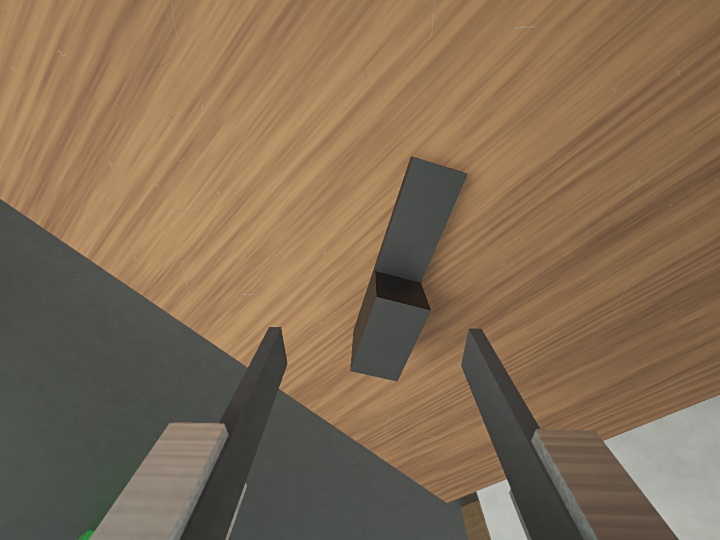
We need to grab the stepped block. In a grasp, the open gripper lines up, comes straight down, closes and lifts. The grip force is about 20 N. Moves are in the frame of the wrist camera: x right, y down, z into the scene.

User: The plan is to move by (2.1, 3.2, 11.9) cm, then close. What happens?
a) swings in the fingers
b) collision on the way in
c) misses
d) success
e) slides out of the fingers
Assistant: d

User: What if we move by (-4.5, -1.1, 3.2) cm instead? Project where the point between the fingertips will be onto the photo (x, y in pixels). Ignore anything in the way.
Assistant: (293, 310)

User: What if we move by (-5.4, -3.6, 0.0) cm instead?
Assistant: (256, 267)

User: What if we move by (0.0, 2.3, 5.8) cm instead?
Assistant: (369, 354)

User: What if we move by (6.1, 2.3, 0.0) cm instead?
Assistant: (505, 395)

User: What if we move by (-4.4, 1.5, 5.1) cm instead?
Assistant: (301, 345)

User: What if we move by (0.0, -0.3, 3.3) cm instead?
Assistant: (370, 324)

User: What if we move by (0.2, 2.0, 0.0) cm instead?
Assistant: (377, 388)
